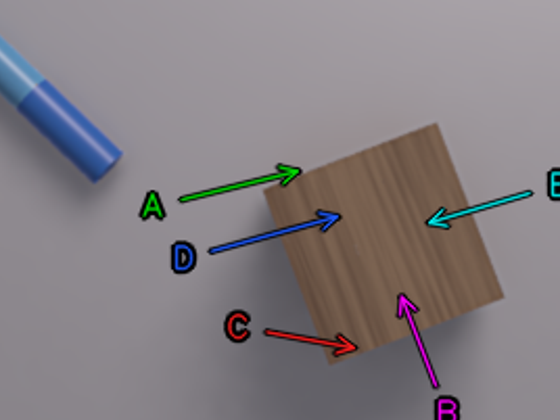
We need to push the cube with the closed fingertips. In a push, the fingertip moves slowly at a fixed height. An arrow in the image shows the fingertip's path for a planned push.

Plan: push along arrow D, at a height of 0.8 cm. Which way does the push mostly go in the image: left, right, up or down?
right

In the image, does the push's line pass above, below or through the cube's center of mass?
Above it

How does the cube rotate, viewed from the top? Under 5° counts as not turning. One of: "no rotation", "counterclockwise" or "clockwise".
clockwise
